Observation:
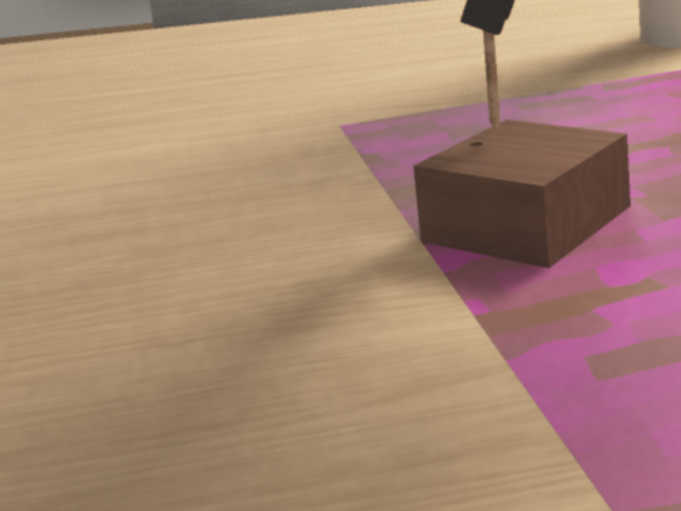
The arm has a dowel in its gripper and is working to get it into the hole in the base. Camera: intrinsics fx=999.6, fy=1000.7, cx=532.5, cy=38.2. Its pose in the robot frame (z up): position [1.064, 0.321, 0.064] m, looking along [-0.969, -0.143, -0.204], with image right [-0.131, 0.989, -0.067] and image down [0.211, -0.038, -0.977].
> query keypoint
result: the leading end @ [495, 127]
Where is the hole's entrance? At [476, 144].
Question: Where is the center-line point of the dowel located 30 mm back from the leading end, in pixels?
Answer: [490, 53]

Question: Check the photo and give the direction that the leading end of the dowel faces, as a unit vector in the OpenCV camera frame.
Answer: [0.06, 0.99, 0.15]

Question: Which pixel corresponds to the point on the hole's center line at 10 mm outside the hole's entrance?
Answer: [474, 120]

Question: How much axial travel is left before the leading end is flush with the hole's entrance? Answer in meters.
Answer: 0.0068 m

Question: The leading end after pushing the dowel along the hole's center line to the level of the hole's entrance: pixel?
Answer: [496, 143]

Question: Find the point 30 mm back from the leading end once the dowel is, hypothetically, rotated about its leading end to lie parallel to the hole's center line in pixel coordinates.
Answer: [489, 54]

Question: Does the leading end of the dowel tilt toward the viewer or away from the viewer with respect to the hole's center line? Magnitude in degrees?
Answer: toward, 3°

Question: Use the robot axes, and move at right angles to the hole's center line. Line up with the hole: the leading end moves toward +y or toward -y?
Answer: -y

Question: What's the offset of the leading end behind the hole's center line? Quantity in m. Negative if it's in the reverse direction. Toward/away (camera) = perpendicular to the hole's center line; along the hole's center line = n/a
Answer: -0.0020

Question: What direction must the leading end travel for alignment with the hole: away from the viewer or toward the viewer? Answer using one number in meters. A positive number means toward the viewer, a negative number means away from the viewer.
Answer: -0.0020

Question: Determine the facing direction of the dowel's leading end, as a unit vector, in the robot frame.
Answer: [0.06, 0.00, -1.00]

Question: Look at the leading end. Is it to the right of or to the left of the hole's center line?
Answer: right

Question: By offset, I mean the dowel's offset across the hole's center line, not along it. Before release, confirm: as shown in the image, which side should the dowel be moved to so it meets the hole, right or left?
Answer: Left

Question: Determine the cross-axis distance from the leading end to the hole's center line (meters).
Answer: 0.0085 m
